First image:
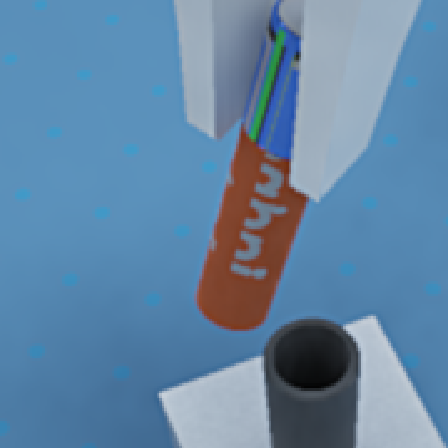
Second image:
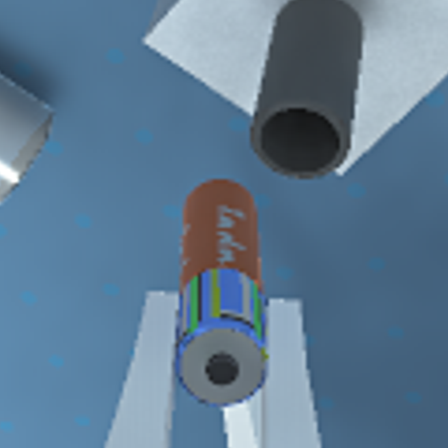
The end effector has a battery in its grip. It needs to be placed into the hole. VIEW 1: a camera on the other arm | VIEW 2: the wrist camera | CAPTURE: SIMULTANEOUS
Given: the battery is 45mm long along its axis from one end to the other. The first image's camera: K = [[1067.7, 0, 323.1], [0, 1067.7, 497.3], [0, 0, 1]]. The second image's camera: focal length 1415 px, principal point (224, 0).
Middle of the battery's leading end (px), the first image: (231, 305)
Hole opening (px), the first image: (311, 357)
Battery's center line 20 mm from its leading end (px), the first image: (266, 193)
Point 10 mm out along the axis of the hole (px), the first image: (310, 319)
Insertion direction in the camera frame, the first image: [0.00, 0.42, 0.91]
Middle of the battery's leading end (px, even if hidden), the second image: (219, 212)
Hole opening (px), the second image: (299, 140)
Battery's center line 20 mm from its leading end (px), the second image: (220, 273)
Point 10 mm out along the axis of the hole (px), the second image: (292, 184)
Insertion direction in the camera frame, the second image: [0.15, -0.53, 0.84]
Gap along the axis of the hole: 11.9 mm
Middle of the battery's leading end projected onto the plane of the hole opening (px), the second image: (231, 160)
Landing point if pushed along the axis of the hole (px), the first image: (237, 351)
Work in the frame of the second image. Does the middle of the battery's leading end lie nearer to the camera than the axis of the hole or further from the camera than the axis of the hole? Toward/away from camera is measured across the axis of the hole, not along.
Further
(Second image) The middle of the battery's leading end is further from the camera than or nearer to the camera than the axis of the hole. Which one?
Further
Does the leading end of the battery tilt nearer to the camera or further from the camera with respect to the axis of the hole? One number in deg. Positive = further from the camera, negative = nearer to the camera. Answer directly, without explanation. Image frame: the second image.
19
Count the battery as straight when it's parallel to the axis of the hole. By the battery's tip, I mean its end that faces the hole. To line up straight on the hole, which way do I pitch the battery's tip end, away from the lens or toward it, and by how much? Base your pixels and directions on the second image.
Toward the lens, 19°
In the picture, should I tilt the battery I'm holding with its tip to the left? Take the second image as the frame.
No
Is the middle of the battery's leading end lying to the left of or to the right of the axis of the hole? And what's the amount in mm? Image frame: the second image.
9.2 mm left
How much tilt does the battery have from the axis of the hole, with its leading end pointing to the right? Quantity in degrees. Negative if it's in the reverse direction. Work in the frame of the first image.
-18
